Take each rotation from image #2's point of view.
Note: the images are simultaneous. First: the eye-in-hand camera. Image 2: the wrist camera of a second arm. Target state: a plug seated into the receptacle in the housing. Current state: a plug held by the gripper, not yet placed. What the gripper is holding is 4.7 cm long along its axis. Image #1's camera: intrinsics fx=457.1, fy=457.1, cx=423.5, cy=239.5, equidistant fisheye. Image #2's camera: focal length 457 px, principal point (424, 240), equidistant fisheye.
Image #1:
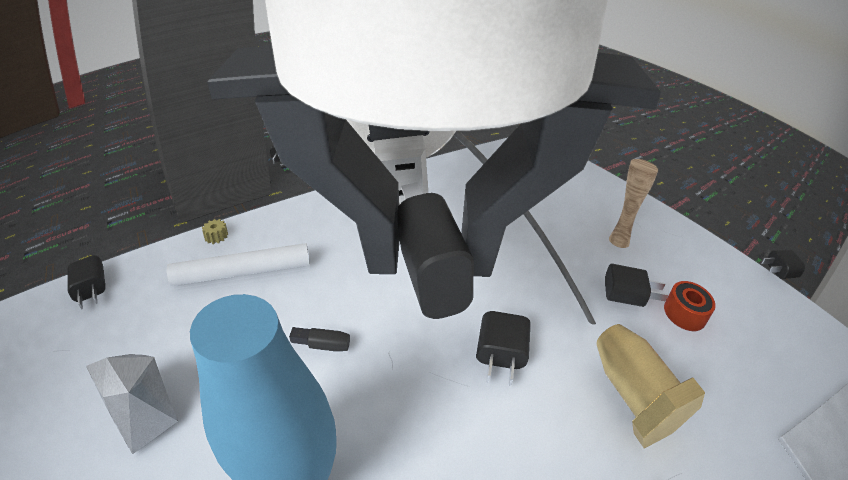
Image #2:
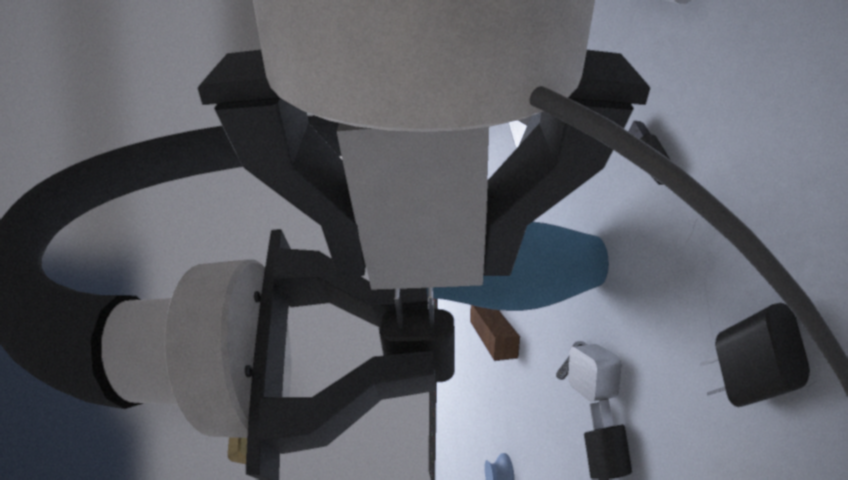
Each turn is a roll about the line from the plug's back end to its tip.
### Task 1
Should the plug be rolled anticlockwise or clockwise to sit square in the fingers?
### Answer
anticlockwise
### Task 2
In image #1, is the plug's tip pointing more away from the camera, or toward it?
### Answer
away
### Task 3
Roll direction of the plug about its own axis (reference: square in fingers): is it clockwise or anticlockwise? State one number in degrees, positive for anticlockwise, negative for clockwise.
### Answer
-5
